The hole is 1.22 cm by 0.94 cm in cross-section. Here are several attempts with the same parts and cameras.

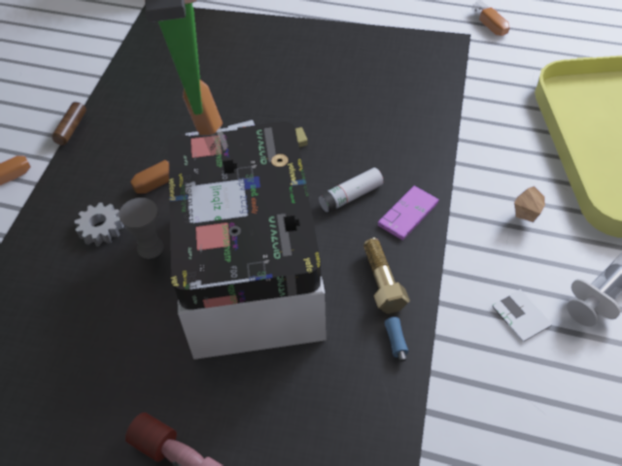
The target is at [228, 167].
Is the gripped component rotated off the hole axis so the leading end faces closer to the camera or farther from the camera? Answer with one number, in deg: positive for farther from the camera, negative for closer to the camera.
-15
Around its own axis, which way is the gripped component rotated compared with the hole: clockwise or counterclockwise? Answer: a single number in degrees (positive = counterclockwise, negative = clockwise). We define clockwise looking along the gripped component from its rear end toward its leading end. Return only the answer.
-27
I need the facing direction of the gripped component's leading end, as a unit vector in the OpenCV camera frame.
[0.26, 0.75, 0.60]

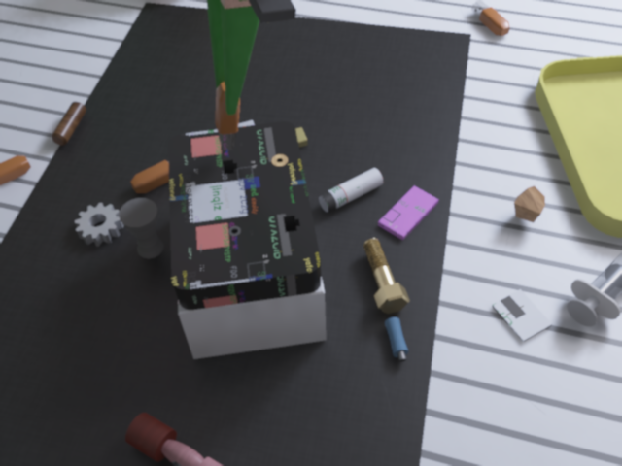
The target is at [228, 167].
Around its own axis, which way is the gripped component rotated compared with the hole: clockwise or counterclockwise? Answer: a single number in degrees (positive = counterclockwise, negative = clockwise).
+8
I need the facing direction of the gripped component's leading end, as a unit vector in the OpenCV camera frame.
[-0.13, 0.63, 0.77]

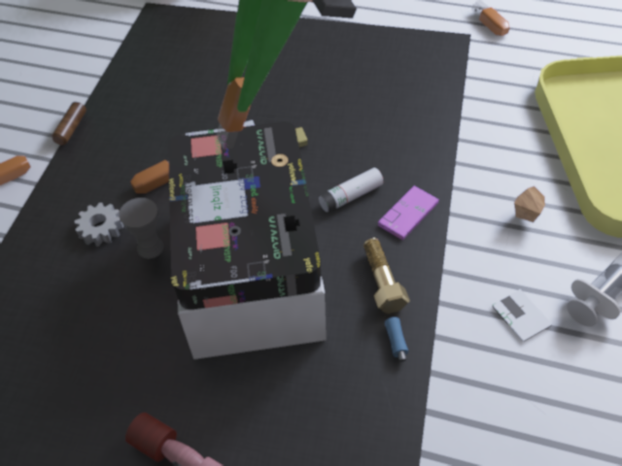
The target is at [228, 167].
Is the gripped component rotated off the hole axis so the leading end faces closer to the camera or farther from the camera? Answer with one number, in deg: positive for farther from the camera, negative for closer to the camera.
0
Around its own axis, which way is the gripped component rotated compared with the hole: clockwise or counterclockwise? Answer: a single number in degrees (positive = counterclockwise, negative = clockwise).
+20
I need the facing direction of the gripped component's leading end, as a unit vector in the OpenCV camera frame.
[-0.32, 0.65, 0.69]

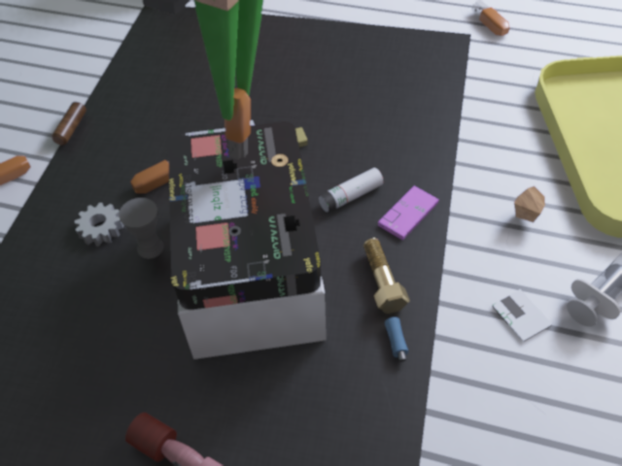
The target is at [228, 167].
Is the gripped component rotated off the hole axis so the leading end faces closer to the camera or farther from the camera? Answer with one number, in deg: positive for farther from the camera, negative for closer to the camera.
-2
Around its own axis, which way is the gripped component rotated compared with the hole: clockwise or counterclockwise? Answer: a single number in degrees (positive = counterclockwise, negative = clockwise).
-31
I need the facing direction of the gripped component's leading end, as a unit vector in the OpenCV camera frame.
[-0.06, 0.66, 0.75]

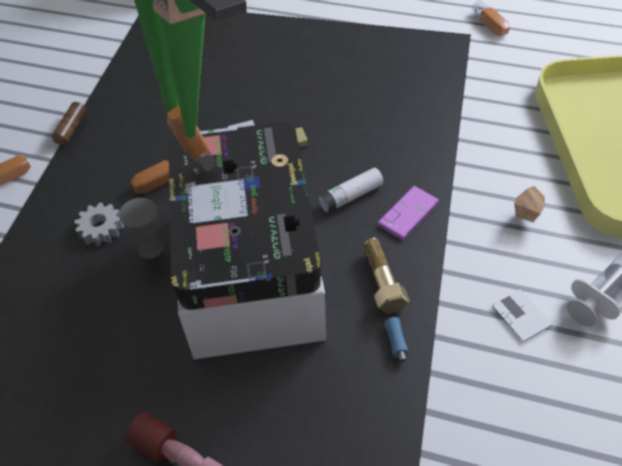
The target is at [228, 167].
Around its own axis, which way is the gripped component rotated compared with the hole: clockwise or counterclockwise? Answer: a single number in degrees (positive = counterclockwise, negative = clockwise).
+29
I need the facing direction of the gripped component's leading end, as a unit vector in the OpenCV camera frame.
[0.28, 0.56, 0.78]

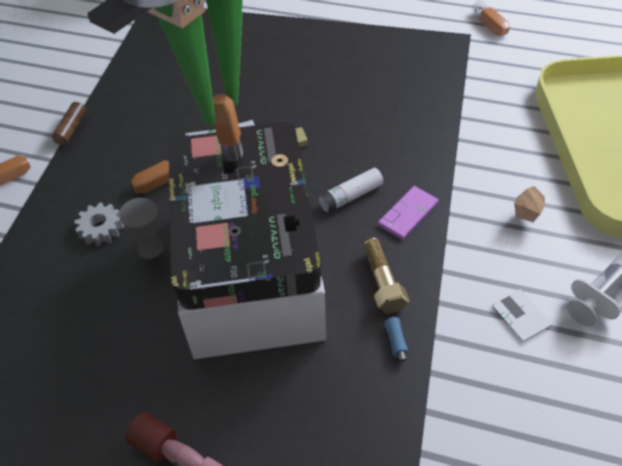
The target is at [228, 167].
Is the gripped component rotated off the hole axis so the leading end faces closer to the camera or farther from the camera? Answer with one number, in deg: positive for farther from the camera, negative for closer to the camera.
-2
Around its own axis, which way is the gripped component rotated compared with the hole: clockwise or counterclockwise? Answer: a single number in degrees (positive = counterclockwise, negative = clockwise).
-14
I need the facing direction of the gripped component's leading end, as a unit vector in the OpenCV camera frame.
[0.11, 0.64, 0.76]

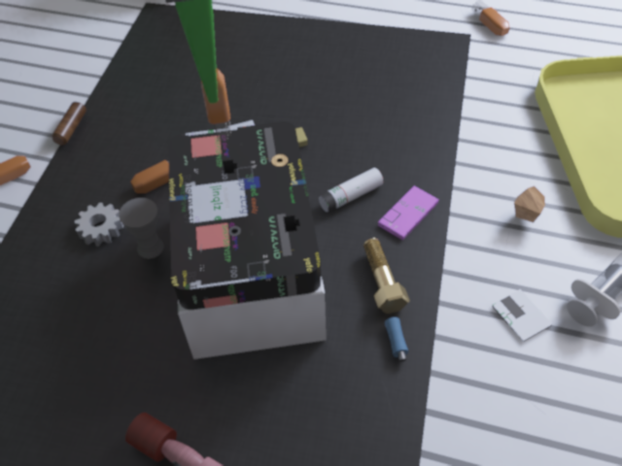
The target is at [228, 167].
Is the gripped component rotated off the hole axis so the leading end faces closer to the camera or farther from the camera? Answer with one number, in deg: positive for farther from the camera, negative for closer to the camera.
0
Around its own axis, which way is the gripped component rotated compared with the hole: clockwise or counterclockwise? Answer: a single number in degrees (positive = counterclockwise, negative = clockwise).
0
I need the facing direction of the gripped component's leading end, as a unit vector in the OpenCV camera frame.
[0.04, 0.62, 0.78]

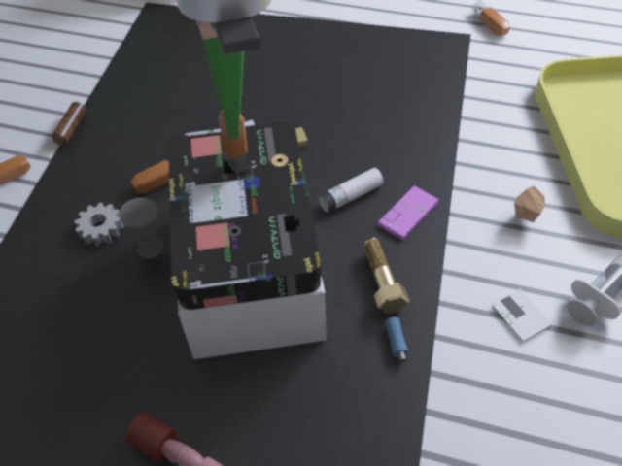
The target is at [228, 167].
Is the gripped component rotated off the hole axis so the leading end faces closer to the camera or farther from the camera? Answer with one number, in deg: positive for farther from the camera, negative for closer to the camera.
0
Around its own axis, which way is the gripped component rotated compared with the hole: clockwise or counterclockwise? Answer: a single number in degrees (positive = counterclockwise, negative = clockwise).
+22
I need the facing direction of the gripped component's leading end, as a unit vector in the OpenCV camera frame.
[0.00, 0.63, 0.78]
